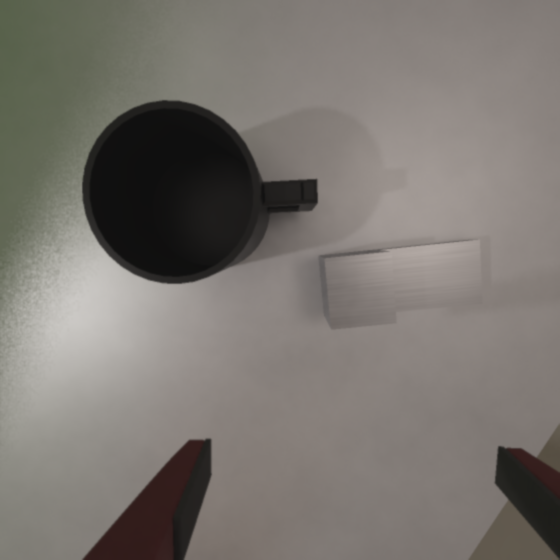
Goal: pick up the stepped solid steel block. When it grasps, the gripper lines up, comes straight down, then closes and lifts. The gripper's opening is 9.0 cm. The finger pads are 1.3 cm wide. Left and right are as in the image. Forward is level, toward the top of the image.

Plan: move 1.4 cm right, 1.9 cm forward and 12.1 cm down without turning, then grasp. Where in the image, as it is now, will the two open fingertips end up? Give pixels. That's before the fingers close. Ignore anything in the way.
[272, 316] and [409, 319]

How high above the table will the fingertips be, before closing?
2.1 cm

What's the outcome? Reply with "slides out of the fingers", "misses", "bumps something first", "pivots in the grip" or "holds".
holds
